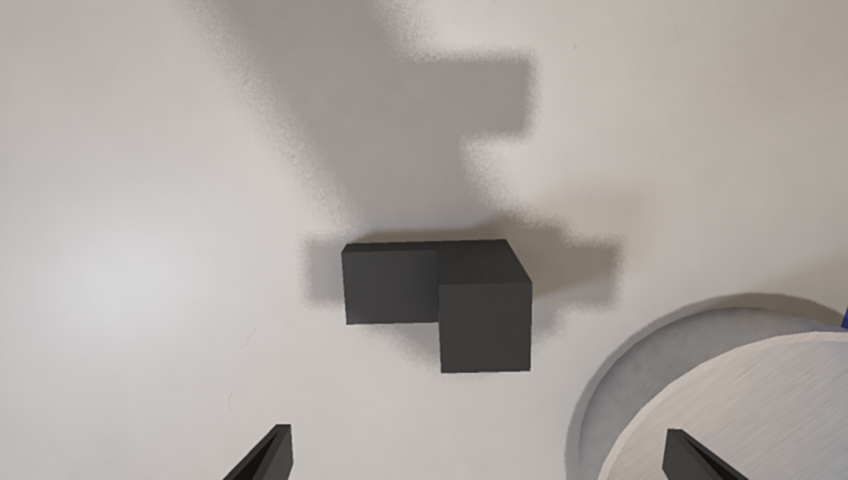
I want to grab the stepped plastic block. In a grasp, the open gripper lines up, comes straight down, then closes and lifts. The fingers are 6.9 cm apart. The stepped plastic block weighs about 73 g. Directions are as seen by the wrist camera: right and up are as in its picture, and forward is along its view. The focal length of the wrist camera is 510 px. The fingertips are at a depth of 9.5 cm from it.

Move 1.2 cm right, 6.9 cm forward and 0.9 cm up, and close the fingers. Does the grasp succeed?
No

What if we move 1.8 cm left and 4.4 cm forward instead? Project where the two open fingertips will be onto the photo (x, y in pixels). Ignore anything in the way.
[269, 378] and [522, 381]

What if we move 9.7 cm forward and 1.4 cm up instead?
[358, 304] and [542, 306]

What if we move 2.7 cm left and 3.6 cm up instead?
[145, 249] and [516, 253]

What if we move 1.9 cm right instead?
[393, 443] and [765, 448]
